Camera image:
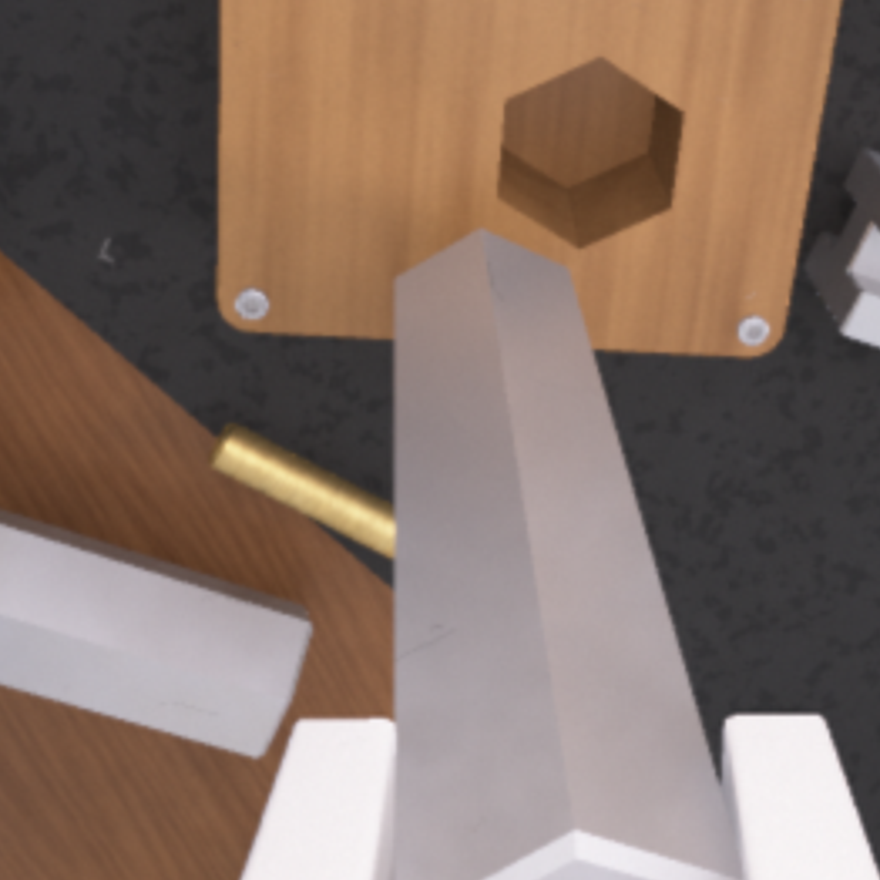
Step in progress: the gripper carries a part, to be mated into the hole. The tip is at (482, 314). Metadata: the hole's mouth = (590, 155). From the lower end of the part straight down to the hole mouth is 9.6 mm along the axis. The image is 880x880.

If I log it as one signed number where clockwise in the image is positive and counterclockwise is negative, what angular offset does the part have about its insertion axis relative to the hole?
-6°
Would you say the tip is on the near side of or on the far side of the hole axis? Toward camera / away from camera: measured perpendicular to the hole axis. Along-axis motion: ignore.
Far side
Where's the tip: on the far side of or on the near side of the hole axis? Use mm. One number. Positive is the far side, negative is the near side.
19.3
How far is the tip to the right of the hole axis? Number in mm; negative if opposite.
-19.0
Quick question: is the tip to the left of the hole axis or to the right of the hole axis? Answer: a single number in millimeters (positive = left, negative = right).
19.0
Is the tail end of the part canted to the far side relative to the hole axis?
Yes
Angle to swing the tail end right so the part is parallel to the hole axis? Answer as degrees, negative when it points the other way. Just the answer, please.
-3
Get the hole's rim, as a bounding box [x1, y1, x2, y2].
[497, 61, 682, 244]
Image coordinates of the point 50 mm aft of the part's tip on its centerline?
(513, 534)
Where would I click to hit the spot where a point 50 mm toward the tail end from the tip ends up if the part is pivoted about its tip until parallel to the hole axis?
(486, 524)
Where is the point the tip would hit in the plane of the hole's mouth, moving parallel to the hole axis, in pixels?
(482, 285)
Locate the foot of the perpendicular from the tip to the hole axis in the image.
(596, 178)
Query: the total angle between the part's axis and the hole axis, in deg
4°
